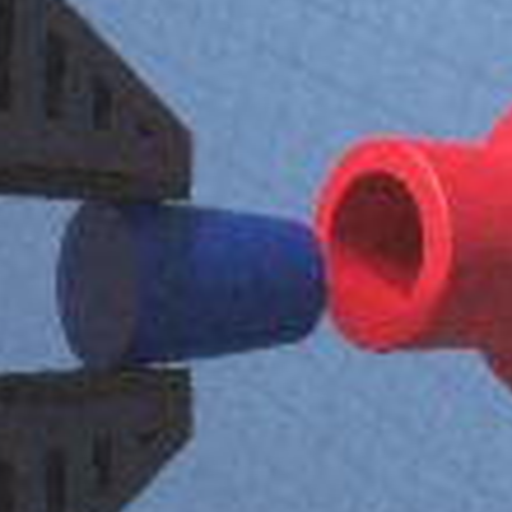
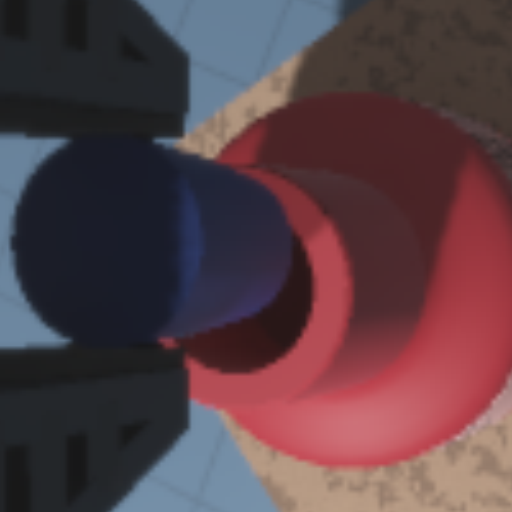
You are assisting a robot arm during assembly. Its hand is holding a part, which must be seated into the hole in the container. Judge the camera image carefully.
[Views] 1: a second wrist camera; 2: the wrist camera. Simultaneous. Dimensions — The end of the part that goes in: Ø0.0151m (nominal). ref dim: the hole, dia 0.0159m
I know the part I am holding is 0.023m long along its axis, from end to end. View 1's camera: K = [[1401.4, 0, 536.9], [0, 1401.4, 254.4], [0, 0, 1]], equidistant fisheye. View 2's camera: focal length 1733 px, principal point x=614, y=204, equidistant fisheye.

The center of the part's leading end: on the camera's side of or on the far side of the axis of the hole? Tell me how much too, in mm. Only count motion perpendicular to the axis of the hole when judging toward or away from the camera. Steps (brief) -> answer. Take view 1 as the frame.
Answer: View 1: tip at x=289, y=281, hole at x=373, y=244
View 2: tip at x=223, y=245, hole at x=233, y=287
Let g be the gap along the axis, d the offset away from view 1's camera, and s the offset downward in view 1
s ≈ 3.9 mm
In view 1 it looks 8.6 mm out along the axis: 0.76 g + 0.65 d - 0.01 s = 8.6
In view 2 it looks 0.6 mm out along the axis: 0.39 g - 0.92 d - 0.08 s = 0.6
Solving: g = 9.0 mm, d = 2.8 mm
Answer: far side, 2.8 mm

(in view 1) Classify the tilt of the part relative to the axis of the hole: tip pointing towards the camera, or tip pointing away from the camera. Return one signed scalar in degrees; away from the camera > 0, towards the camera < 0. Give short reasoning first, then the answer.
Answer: If it were straight, the part would be seen about 53° from end-on
It's seen about 53° from end-on
Its rear end leans 53 - 53 = 0°
Answer: 0

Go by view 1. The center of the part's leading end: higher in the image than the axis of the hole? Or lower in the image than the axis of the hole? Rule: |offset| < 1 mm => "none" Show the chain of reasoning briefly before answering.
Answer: Tip at x=289, y=281, hole at x=373, y=244
Gap along the axis ≈ 9.0 mm
Pushed straight in, it lands at x=356, y=281
Its miss has a component of 36.7 px down in the image
Scale that way ≈ 9.44 px/mm
Offset = 36.7 / 9.44 = 3.9 mm
Answer: lower
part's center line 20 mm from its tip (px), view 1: x=120, y=284
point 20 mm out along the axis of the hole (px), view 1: x=215, y=241
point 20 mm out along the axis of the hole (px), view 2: x=139, y=293
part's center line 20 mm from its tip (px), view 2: x=120, y=241
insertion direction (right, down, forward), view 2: [0.17, 0.02, 0.98]
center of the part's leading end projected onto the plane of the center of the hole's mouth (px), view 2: x=262, y=245
